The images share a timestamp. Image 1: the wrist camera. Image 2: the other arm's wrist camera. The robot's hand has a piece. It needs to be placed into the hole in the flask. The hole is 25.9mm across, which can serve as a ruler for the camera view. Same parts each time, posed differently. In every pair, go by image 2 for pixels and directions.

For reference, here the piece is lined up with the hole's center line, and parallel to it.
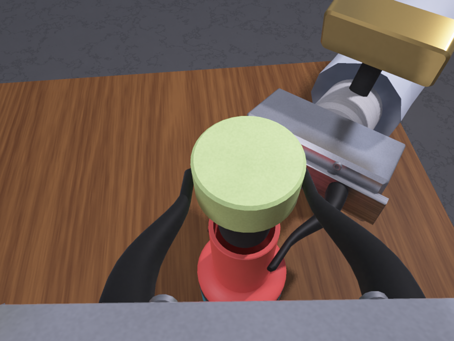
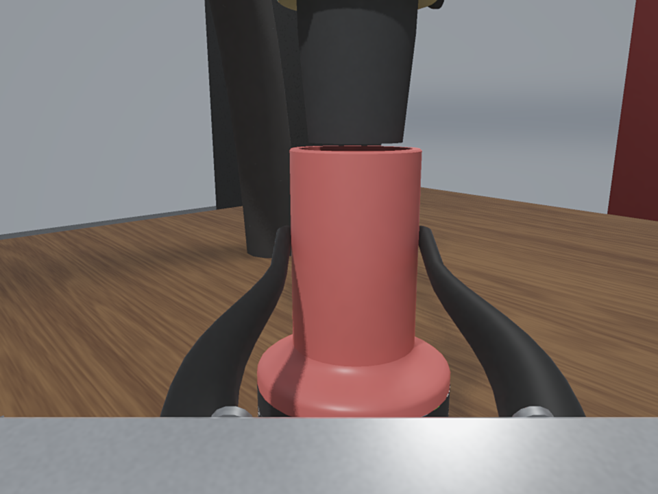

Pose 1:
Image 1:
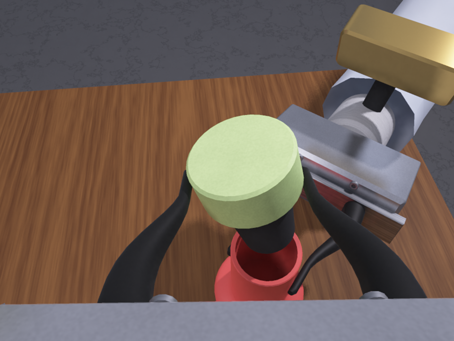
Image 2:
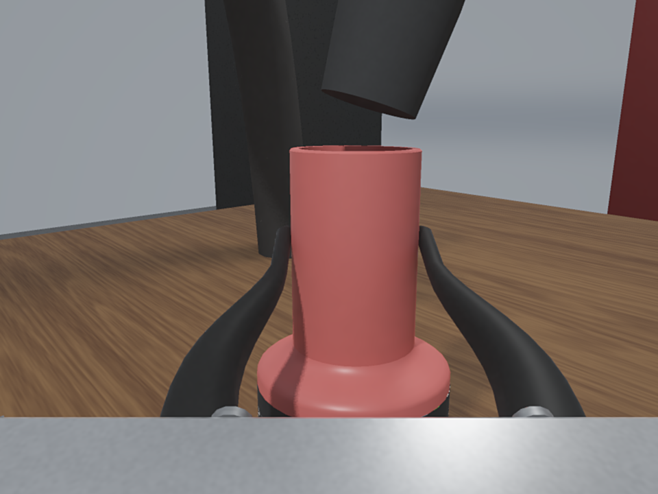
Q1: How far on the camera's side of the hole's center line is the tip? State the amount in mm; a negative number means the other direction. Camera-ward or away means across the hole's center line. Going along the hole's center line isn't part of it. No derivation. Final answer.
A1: 4.1
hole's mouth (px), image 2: (355, 148)
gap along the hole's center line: 9.5 mm

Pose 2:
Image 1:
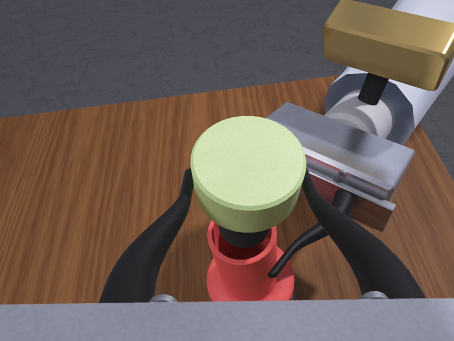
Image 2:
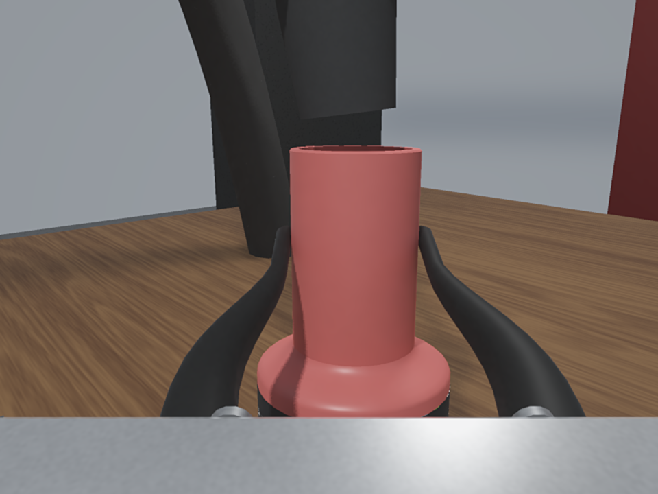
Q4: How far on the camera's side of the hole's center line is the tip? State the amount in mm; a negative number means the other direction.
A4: 0.8
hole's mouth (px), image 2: (355, 148)
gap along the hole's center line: 7.6 mm

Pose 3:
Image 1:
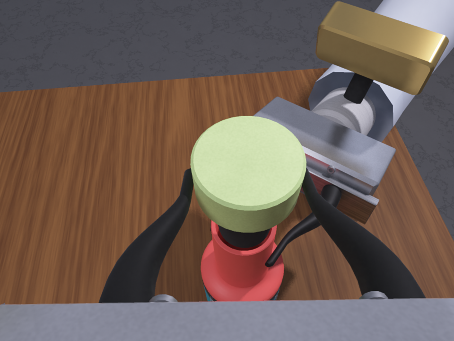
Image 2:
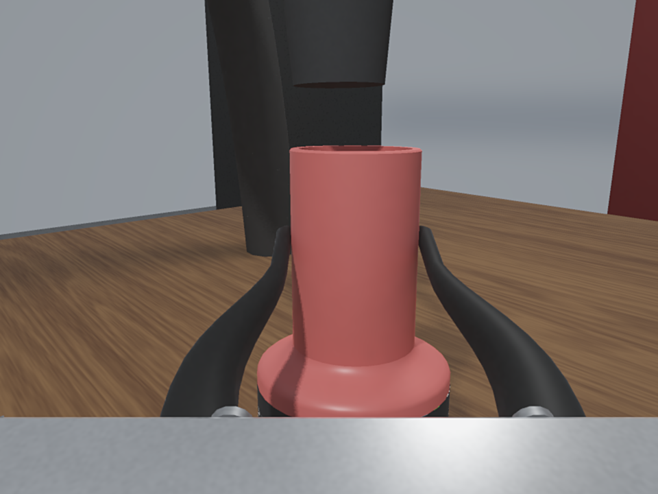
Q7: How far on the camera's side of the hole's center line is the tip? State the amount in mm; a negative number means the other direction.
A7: -5.5
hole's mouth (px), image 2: (355, 148)
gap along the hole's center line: 14.1 mm
